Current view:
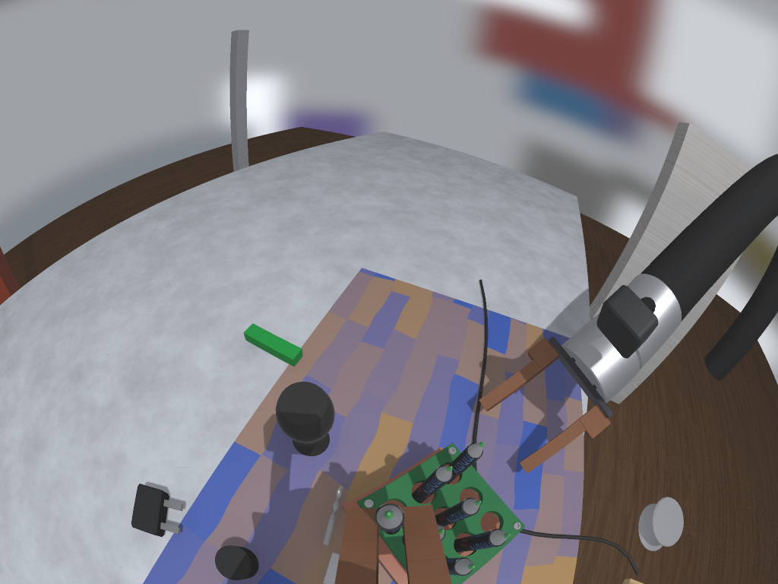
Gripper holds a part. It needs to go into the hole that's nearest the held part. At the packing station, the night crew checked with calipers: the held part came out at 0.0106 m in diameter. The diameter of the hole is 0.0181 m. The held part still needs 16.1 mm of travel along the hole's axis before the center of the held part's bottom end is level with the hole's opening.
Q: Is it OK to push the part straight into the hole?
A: No. Tilt the part's back end 8° to the right and 3° toward the top of the picture, pivoting on its leading end. Shift the part 4.3 mm to the right and 13.3 mm toward the top of the picture. Then slide it straight in.

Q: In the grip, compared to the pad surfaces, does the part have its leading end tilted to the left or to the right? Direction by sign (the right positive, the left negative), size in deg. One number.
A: 0
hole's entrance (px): [394, 510]
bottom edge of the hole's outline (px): [394, 523]
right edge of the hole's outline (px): [407, 510]
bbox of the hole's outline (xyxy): [381, 498, 407, 523]
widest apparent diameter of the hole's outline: 27 px
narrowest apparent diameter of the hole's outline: 24 px
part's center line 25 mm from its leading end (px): [391, 525]
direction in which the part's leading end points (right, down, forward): [0.02, 0.73, 0.69]
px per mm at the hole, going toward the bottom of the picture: 1.4
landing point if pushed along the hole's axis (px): [388, 529]
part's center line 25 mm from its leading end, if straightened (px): [398, 522]
